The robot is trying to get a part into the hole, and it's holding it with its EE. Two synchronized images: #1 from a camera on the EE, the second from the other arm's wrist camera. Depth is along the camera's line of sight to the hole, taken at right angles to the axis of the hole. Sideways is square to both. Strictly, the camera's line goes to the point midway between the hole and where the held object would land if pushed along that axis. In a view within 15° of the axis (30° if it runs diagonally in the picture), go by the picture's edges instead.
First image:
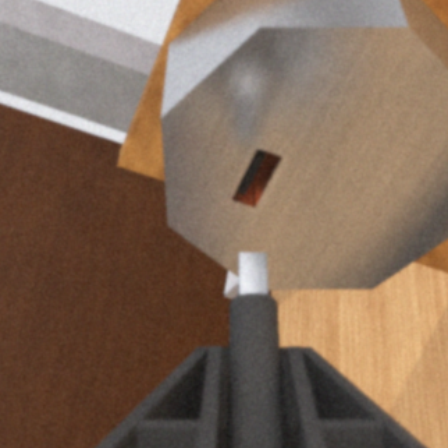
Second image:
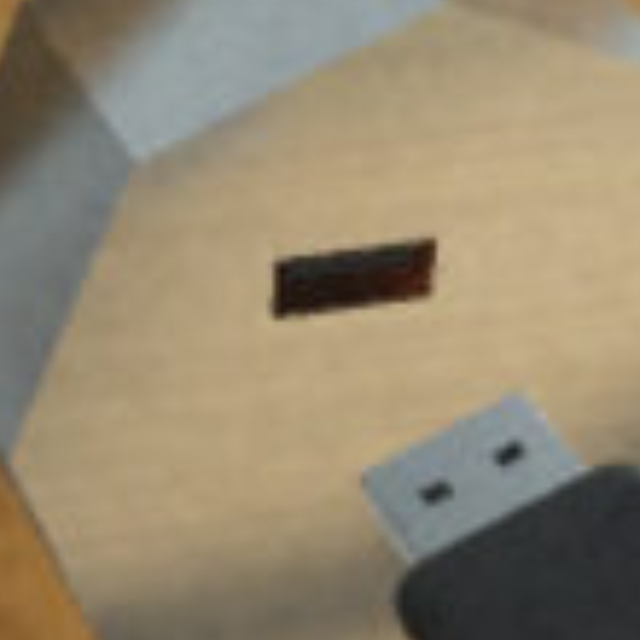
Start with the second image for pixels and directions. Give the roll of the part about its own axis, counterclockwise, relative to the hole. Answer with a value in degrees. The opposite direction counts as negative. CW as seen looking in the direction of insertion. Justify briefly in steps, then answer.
Across its tip, its midline runs from (366, 498) to (529, 412)
Matched to the hole, that would run from (362, 468) to (532, 442)
So it's rolled about 23° counterclockwise
Answer: 23
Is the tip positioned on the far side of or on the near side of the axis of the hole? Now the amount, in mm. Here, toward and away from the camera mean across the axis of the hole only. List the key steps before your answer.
The second image: tip at (448, 455), hole at (353, 278)
The first image: tip at (252, 279), hole at (256, 178)
Let g be the gap along the axis, d the offset away from the second image's camera, and s the offset to the right in the second image
s ≈ -2.3 mm
In the second image it looks 12.7 mm out along the axis: 0.59 g + 0.81 d + 0.01 s = 12.7
In the first image it looks -1.3 mm across the axis (right is positive): 0.98 d - 0.19 s = -1.3
Solving: g = 24.0 mm, d = -1.8 mm
Answer: 1.8 mm to the near side
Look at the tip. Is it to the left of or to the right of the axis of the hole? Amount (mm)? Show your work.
Tip at (448, 455), hole at (353, 278)
Gap along the axis ≈ 24.1 mm
Pushed straight in, it lands at (315, 282)
Its miss has a component of 32.6 px left
Scale that way ≈ 14.25 px/mm
Offset = 32.6 / 14.25 = 2.3 mm
Answer: 2.3 mm left
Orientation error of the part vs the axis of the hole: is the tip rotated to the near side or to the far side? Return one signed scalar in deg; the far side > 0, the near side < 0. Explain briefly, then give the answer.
If it were straight, the part would be seen about 39° from end-on
It's seen about 39° from end-on
Its rear end leans 39 - 39 = 0°
Answer: 0
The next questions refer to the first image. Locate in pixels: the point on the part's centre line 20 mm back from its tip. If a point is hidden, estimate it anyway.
(253, 373)
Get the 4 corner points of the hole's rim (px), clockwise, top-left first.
(257, 148), (282, 156), (255, 207), (231, 199)
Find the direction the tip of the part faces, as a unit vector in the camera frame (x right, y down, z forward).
[0.00, -0.64, 0.76]
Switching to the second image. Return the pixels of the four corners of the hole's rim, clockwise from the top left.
(273, 259), (436, 237), (431, 297), (270, 320)
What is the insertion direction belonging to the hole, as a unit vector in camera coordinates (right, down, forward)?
[-0.36, -0.57, 0.74]
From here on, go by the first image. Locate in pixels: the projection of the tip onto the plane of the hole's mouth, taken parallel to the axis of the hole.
(249, 190)
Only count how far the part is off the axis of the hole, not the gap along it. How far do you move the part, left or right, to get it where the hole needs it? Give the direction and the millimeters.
1.3 mm right
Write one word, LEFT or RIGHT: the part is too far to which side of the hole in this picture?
LEFT
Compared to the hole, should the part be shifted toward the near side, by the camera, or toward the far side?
Toward the near side, 2.6 mm.
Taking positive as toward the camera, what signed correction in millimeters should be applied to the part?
+2.6 mm
